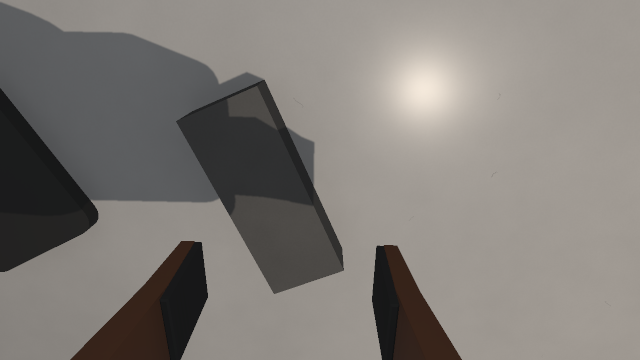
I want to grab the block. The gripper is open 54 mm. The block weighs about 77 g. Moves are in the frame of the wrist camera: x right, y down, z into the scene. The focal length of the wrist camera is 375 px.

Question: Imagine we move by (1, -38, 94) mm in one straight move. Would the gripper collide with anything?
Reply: Yes
